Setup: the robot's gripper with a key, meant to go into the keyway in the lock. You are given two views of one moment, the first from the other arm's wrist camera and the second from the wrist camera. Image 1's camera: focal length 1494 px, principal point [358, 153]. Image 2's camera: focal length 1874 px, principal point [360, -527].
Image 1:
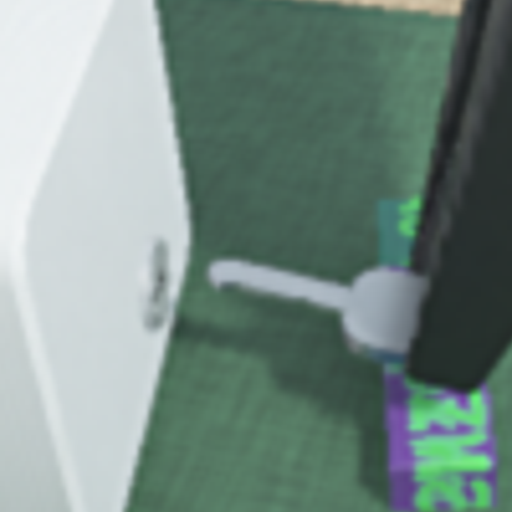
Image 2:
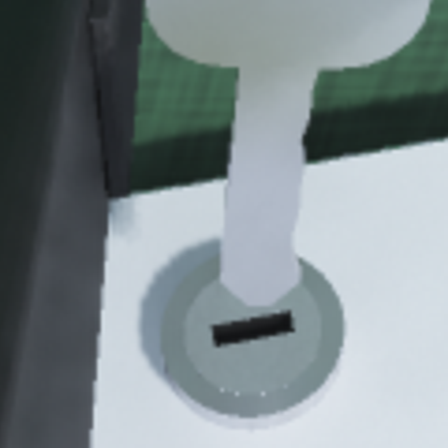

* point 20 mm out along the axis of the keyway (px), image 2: [246, 201]
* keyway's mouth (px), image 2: [252, 328]
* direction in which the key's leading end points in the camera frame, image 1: [-0.97, -0.23, 0.09]
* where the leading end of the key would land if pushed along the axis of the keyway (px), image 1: [157, 270]
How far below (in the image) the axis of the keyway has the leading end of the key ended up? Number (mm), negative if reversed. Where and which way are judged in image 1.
-2.5
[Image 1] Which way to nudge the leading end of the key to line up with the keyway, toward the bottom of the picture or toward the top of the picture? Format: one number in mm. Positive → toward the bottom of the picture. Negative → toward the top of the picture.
2.5
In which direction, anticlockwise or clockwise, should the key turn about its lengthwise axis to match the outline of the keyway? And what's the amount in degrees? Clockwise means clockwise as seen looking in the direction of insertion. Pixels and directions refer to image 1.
anticlockwise, 7 deg
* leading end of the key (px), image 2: [258, 297]
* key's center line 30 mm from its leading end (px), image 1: [359, 307]
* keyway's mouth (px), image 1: [160, 283]
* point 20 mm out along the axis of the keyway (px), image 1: [261, 284]
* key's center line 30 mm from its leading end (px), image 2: [283, 36]
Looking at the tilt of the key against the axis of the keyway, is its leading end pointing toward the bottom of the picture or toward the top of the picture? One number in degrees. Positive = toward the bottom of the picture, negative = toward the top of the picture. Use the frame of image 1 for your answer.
-13
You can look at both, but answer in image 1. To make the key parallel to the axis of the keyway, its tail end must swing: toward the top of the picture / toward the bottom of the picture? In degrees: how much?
up, 13 deg
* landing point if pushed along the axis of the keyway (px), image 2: [261, 361]
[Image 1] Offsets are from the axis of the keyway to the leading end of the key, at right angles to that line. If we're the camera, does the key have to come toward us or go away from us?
away from us
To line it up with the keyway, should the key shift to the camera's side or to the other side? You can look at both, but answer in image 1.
the other side
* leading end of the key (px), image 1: [209, 271]
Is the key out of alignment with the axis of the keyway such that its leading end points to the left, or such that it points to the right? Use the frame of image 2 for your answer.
left
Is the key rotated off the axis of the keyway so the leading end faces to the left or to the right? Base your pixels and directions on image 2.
left
